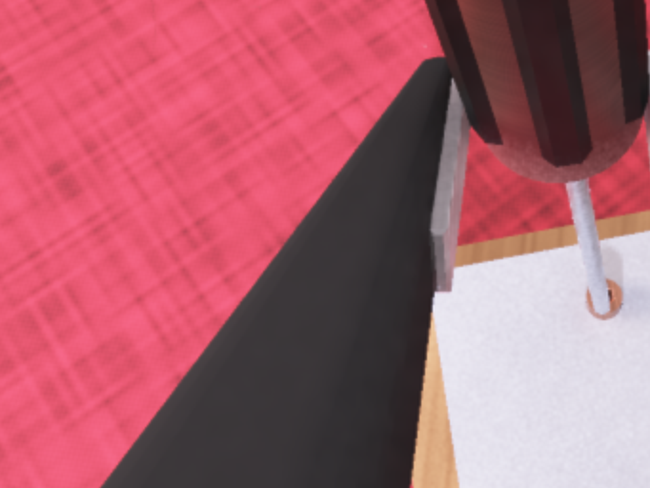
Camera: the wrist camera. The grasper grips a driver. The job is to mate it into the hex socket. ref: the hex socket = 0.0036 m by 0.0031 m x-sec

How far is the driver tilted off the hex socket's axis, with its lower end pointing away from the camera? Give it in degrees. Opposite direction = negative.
2
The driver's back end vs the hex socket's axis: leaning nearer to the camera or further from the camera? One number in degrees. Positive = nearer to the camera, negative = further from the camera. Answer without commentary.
2
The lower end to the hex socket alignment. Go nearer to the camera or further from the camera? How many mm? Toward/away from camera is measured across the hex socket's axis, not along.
Further, 8.1 mm
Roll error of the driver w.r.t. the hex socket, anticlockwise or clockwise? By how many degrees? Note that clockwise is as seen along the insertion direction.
Hard to tell from this view: somewhere between 27 degrees clockwise and 2 degrees anticlockwise. A closer look or another angle would help.
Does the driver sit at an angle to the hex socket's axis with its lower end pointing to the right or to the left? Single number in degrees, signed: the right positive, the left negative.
5
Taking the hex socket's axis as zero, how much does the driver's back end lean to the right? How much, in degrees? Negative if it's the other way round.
-5
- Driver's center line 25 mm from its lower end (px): (592, 260)
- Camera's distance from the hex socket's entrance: 23.3 cm
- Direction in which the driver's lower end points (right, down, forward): [0.09, 0.47, 0.88]
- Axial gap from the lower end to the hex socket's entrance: 17.5 mm
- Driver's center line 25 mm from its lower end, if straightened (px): (606, 254)
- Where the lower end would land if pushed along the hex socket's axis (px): (599, 337)
